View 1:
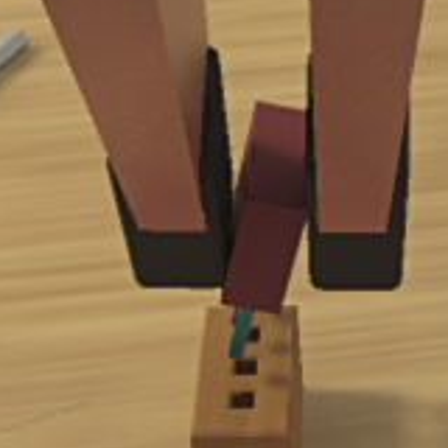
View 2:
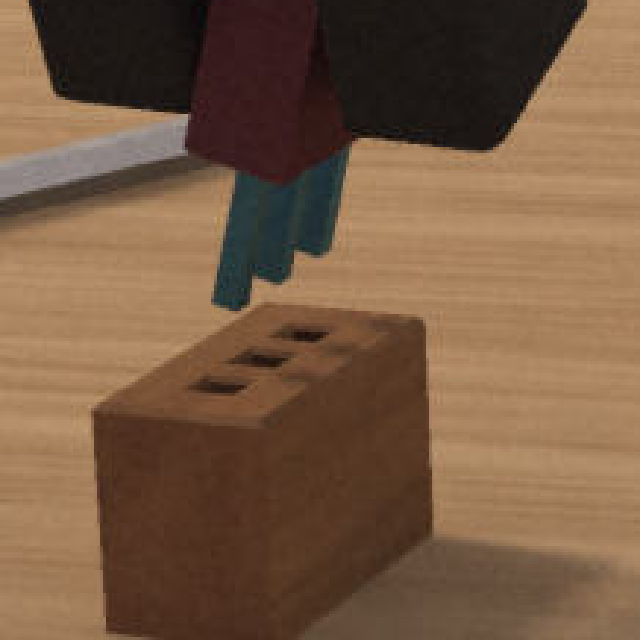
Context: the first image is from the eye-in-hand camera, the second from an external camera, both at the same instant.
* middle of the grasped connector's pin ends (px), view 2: (271, 276)
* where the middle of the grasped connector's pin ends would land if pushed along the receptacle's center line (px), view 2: (275, 341)
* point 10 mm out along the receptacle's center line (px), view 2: (253, 181)
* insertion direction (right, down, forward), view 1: [0.03, 0.80, 0.60]
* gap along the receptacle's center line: 3.7 mm

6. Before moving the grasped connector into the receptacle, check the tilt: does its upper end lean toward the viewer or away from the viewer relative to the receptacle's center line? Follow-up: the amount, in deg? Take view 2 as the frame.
toward, 8°

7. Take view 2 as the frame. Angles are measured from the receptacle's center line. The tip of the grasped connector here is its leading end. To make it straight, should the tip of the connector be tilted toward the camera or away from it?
The tip should be tilted 8° toward the camera.
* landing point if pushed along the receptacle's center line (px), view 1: (241, 346)
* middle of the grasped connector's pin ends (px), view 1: (238, 320)
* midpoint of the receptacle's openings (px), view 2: (262, 357)

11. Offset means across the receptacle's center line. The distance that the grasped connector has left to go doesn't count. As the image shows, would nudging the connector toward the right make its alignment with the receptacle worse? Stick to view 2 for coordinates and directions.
Yes

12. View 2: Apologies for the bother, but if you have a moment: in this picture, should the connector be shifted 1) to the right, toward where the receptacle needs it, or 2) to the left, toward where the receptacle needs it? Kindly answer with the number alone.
2

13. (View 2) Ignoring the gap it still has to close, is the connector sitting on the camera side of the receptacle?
No

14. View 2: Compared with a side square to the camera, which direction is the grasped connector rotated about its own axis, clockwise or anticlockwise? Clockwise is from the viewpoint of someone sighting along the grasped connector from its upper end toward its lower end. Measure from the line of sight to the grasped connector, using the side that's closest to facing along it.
clockwise
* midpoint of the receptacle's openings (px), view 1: (245, 365)
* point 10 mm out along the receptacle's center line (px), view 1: (238, 293)
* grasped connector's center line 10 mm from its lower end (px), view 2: (304, 111)
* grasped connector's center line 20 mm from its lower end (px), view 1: (275, 175)

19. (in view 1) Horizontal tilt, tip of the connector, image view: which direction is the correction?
Right

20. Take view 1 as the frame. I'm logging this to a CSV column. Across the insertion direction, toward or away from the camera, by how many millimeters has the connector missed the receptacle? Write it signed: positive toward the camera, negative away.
-3.1

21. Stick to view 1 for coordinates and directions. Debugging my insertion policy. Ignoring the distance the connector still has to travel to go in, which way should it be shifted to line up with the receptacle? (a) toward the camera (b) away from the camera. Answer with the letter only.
a
